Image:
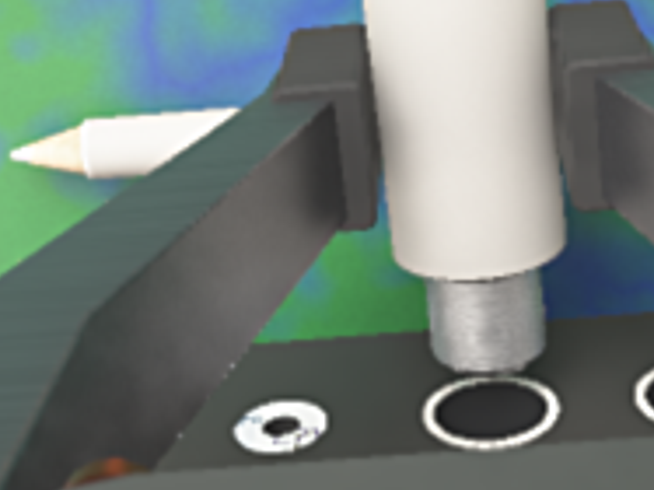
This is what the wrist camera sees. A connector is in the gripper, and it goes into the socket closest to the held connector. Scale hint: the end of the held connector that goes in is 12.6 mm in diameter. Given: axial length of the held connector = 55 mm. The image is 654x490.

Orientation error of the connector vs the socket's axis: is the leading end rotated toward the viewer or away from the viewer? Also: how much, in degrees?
2° toward
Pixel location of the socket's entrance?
(490, 410)
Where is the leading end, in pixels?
(490, 359)
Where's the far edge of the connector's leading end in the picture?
(489, 341)
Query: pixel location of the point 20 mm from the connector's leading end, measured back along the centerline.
(473, 192)
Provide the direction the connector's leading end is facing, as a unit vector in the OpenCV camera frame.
[0.12, 0.95, 0.29]
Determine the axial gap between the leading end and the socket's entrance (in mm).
6.2
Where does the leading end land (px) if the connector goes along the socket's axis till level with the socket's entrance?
(495, 407)
